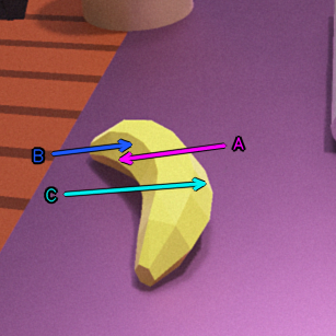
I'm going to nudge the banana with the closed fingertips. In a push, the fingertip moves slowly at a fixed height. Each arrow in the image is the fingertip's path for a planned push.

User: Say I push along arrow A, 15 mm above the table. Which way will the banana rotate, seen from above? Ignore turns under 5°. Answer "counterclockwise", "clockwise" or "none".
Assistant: counterclockwise
